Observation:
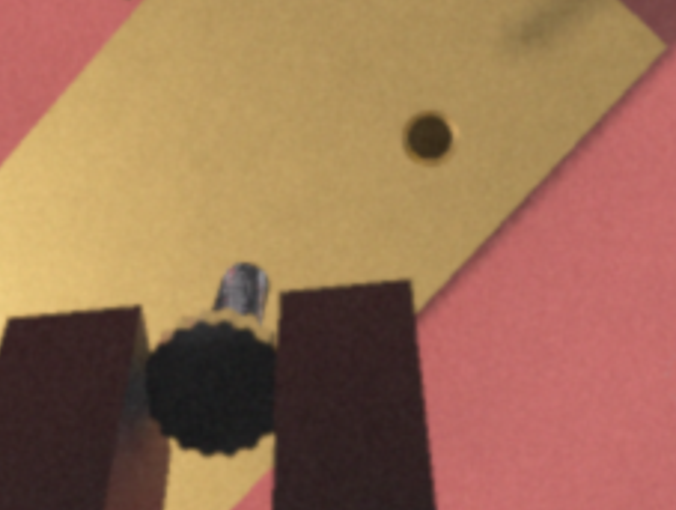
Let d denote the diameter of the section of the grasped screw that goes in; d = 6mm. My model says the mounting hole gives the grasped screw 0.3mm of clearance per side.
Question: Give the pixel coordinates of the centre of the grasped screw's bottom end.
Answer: (245, 284)
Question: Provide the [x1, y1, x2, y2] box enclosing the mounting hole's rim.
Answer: [408, 116, 453, 160]
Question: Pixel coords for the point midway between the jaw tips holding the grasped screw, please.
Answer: (224, 370)
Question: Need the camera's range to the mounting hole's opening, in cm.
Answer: 22.1 cm
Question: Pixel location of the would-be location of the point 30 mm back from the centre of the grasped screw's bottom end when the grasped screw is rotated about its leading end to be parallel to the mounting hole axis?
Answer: (224, 358)
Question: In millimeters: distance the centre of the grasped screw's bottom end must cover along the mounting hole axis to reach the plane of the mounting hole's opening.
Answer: Can't tell exactly when looking along the axis: roughly 29 to 52 mm. A look from the side would settle it.
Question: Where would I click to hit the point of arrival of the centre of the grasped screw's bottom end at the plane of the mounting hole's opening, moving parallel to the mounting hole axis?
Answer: (264, 216)
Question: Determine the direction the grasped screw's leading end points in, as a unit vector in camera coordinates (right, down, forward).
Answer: [-0.06, -0.28, 0.96]
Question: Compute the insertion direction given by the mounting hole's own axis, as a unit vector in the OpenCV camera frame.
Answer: [-0.06, -0.28, 0.96]
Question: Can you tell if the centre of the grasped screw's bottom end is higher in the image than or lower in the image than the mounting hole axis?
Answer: Lower
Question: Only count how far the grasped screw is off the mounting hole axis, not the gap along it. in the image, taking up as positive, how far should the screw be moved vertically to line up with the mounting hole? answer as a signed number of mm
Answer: +11.4 mm
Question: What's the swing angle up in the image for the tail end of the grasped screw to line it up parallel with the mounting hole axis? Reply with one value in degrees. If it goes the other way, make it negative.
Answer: 0
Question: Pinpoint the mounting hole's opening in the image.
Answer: (430, 138)
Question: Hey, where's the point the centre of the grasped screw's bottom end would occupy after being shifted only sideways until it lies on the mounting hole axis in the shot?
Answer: (444, 190)
